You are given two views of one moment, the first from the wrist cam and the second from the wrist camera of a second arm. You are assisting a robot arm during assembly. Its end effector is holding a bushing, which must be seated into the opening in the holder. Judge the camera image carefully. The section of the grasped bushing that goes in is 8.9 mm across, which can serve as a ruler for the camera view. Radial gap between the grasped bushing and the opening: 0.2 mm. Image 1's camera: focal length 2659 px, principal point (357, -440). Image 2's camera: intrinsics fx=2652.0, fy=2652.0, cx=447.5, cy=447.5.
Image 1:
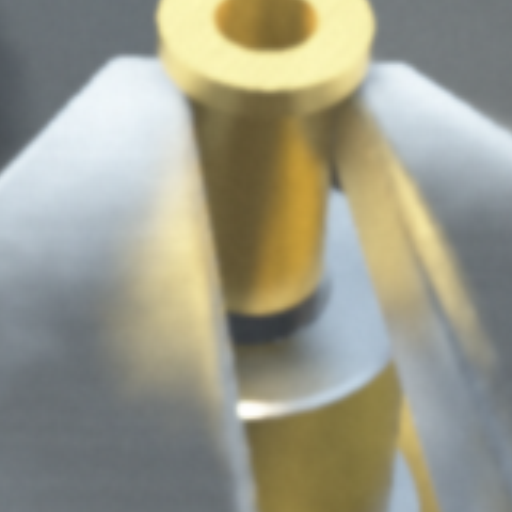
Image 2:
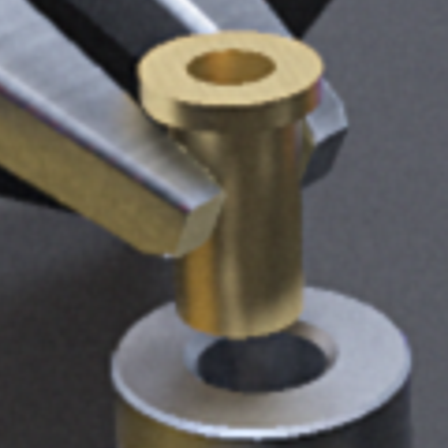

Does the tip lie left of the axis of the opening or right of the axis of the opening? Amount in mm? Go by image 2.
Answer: Left, 1 mm

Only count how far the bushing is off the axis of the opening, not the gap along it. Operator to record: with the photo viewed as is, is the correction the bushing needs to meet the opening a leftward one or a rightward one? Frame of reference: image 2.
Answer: Rightward

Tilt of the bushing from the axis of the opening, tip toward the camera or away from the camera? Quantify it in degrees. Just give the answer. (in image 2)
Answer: Toward, 0.5 deg

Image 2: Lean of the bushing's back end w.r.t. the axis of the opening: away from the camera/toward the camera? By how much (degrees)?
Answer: Away, 0.5 deg

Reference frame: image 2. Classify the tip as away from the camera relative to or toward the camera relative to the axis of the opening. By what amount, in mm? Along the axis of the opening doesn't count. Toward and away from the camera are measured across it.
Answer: Away, 1 mm

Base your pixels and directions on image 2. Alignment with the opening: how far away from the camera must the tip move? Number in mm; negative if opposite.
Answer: -1
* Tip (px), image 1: (249, 258)
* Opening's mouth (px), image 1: (243, 279)
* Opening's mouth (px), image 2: (261, 353)
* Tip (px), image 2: (240, 305)
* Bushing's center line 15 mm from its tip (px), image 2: (232, 106)
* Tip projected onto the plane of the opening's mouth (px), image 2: (241, 346)
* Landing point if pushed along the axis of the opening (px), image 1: (246, 300)
